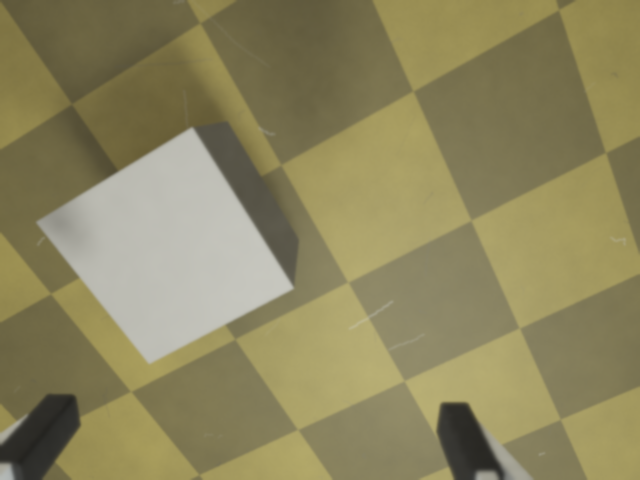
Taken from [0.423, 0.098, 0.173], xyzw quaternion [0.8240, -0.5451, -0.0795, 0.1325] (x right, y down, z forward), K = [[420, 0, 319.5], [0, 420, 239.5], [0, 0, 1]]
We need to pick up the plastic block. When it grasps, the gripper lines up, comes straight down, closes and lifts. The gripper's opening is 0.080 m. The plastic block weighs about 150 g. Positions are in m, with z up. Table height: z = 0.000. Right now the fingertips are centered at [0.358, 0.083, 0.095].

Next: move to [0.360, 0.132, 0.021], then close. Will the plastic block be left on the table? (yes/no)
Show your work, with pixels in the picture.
Open fingertips: [55, 226] and [271, 232]
Their height above the table: 0.021 m
Way in: a finger hits the plastic block at [264, 271].
Answer: yes
